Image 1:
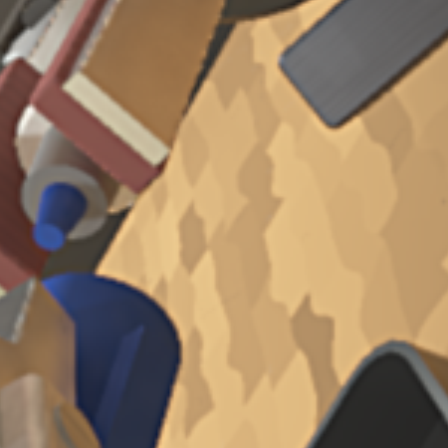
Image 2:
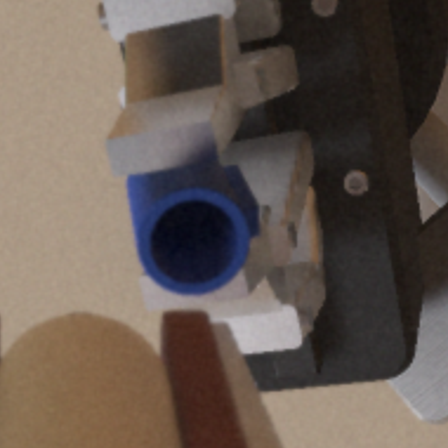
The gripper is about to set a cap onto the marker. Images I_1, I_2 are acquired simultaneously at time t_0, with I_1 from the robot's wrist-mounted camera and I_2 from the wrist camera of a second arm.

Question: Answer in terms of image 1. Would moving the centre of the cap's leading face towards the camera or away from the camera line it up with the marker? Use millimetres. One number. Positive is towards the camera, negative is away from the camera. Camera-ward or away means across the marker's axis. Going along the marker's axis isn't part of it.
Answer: -13.7
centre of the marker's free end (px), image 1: [48, 236]
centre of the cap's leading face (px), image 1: [98, 339]
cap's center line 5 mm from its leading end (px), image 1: [85, 374]
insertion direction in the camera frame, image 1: [0.25, -0.43, 0.87]
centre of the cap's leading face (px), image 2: [193, 242]
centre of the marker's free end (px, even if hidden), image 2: [80, 334]
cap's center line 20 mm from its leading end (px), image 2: [181, 205]
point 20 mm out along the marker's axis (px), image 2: [79, 281]
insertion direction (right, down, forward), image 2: [0.00, 0.39, -0.92]
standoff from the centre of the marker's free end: 28.1 mm
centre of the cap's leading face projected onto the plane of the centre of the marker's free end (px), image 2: [215, 310]
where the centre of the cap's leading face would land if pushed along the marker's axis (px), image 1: [156, 176]

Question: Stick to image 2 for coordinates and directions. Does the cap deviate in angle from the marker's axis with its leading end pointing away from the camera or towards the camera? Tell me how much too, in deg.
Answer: 0°

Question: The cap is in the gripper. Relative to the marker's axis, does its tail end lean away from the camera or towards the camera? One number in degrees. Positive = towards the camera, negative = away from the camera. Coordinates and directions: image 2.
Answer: 0
